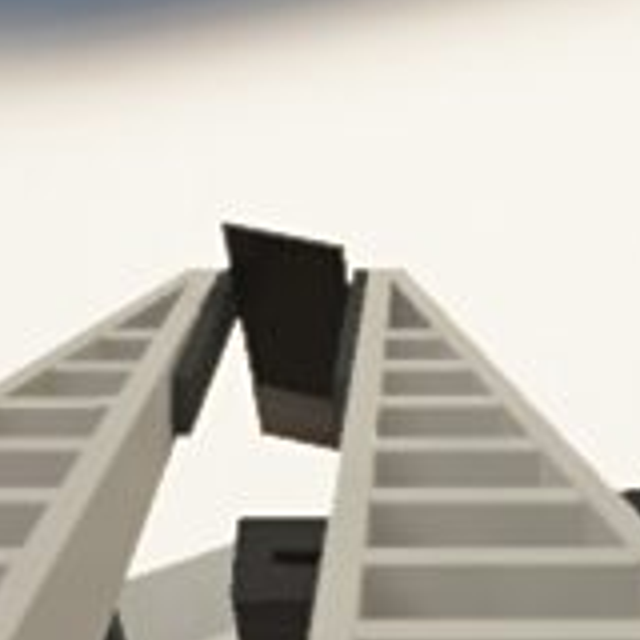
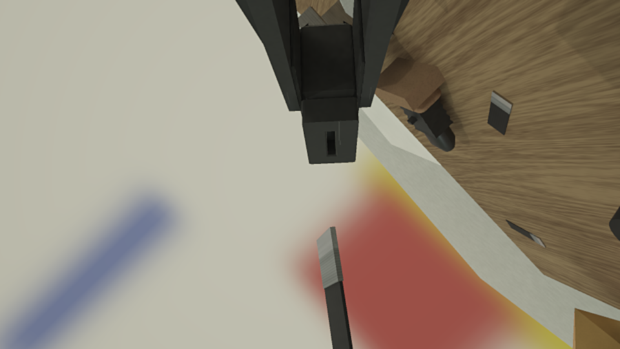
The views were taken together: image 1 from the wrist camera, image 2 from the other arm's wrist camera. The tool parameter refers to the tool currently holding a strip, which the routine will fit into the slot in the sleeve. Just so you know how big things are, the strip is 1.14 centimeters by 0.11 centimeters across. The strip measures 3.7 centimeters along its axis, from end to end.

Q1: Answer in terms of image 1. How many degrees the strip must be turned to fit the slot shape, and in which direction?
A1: 16° counterclockwise
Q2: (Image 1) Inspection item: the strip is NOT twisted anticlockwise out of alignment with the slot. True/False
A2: True
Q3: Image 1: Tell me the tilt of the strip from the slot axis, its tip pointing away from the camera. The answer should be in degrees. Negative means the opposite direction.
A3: 6
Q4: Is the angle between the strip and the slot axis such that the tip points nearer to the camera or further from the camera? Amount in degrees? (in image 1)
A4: further, 6 degrees
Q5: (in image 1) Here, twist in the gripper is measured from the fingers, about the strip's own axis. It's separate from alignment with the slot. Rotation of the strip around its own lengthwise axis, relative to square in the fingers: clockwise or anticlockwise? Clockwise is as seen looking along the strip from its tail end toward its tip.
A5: clockwise
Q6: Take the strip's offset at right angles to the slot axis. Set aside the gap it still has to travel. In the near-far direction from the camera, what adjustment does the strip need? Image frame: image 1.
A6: Move it nearer the camera.
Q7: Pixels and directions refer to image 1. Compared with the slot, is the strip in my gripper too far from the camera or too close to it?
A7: It's too far from the camera.
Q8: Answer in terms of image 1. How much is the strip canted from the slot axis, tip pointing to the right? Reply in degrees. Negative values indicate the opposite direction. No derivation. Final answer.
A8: 2
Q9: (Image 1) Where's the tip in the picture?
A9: (313, 442)
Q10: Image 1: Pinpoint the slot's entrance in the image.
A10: (328, 556)
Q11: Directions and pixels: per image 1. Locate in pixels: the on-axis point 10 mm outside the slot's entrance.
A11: (324, 506)
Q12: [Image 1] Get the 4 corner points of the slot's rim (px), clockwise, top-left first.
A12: (273, 550), (382, 549), (382, 563), (273, 564)
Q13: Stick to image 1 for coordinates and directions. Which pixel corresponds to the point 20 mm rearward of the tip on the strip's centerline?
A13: (297, 338)
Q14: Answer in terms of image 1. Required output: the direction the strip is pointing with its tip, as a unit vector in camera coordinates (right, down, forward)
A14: [0.03, 0.63, 0.78]
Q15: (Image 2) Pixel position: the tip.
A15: (325, 233)
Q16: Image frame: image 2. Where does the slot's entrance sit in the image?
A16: (331, 144)
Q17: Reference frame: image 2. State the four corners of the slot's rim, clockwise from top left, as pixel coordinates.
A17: (326, 132), (335, 131), (336, 155), (327, 156)
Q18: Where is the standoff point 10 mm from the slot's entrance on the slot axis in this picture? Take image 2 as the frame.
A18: (333, 189)
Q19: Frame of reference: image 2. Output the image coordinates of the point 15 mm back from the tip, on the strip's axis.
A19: (336, 312)
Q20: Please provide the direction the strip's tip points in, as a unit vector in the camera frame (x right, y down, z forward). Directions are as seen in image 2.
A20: [-0.13, -0.93, 0.33]
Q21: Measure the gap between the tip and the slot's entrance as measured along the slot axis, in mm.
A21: 19 mm
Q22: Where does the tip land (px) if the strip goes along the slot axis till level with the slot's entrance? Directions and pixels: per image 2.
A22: (322, 146)
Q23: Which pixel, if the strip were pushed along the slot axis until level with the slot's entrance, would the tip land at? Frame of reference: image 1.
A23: (322, 541)
